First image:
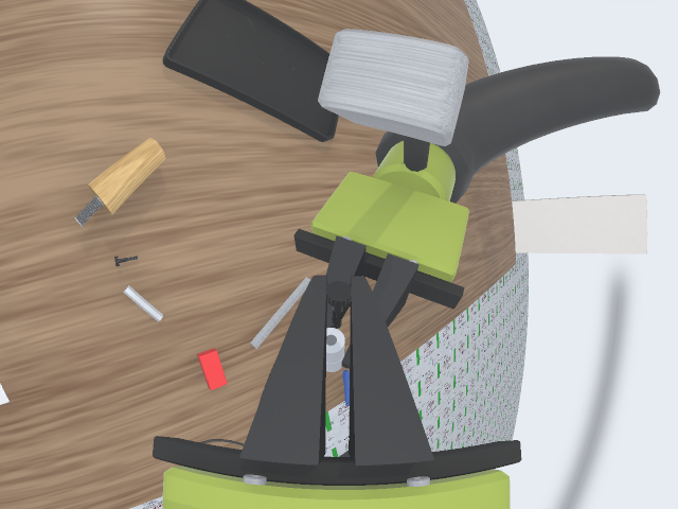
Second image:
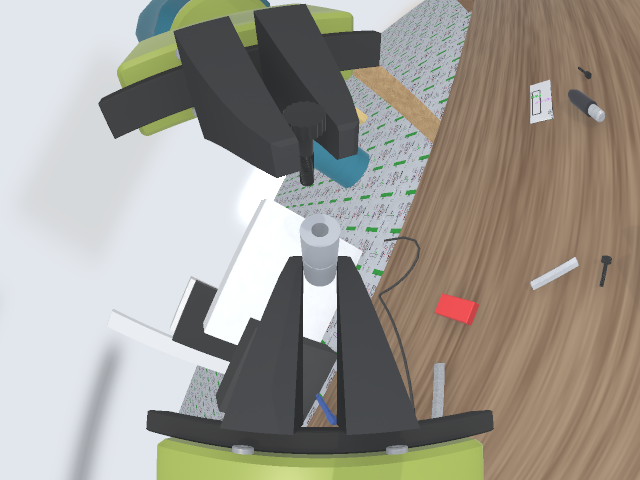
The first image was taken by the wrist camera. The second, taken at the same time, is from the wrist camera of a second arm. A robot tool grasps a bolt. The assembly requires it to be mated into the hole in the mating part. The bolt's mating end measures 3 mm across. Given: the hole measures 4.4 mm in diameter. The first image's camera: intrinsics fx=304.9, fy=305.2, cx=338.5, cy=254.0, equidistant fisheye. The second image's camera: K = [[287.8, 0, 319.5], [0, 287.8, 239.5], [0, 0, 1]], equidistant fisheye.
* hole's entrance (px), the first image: (330, 340)
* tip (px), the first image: (336, 324)
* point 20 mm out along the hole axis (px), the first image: (329, 315)
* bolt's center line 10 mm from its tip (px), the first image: (337, 307)
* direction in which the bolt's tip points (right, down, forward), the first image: [-0.04, 0.70, 0.72]
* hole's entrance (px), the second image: (319, 229)
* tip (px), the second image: (307, 181)
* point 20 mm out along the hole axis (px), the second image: (319, 171)
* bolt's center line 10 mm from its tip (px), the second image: (305, 146)
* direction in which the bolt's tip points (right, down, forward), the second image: [-0.01, 0.46, 0.89]
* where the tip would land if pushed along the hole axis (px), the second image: (309, 227)
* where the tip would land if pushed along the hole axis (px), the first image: (336, 344)
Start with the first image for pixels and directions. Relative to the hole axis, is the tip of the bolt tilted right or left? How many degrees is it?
2° left
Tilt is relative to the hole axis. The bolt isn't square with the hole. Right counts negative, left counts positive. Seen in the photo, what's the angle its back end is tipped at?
-2°
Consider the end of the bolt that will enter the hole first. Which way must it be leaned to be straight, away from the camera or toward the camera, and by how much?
Away from the camera, 5°
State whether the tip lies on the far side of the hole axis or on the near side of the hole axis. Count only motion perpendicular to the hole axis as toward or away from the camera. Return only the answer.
near side
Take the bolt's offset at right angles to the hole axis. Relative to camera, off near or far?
Near
